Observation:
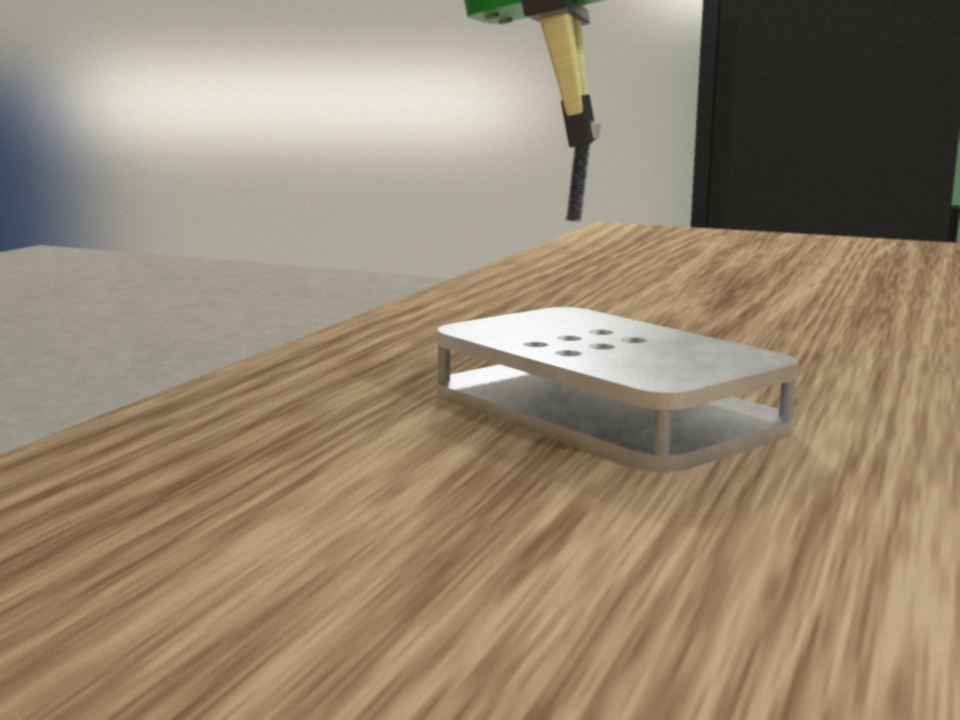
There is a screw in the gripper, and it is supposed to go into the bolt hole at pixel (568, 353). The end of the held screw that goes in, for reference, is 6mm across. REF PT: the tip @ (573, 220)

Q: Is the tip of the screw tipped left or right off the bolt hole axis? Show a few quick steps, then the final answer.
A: Tip at (573, 220)
20 mm back along its center line: (579, 165)
If it were straight, that would be at (575, 164)
The difference has a component of 4.9 px right
At about 2.8 px/mm, that's 4.9 / 2.8 = 1.8 mm
Its rear end leans asin(1.8 / 20) = 5° that way, so its tip points left
Answer: Left
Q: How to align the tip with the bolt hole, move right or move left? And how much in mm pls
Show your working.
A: Tip at (573, 220), bolt hole at (568, 353)
Gap along the axis ≈ 47.7 mm
Pushed straight in, it lands at (569, 348)
Its miss has a component of 1.2 px right
Scale that way ≈ 2.71 px/mm
Offset = 1.2 / 2.71 = 0.4 mm
Answer: Left, 0.4 mm
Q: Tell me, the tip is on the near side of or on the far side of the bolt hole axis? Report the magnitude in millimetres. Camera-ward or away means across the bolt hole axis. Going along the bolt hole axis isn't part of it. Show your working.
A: Tip at (573, 220), bolt hole at (568, 353)
Gap along the axis ≈ 47.7 mm
Pushed straight in, it lands at (569, 348)
Its miss has a component of 5.3 px to the far side
Scale that way ≈ 0.63 px/mm
Offset = 5.3 / 0.63 = 8.4 mm
Answer: Far side, 8.4 mm
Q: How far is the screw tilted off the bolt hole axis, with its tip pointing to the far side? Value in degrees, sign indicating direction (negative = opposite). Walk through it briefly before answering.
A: If it were straight, the screw would be seen about 83° from end-on
It's seen about 79° from end-on
Its rear end leans 83 - 79 = 4° to the near side, so its tip points to the far side
Answer: +4
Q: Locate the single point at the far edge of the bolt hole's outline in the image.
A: (568, 351)
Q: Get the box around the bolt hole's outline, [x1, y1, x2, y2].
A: [558, 351, 578, 355]
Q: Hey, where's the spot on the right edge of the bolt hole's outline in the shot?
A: (578, 353)
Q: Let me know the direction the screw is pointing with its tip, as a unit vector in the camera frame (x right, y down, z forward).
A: [-0.09, 0.94, 0.32]
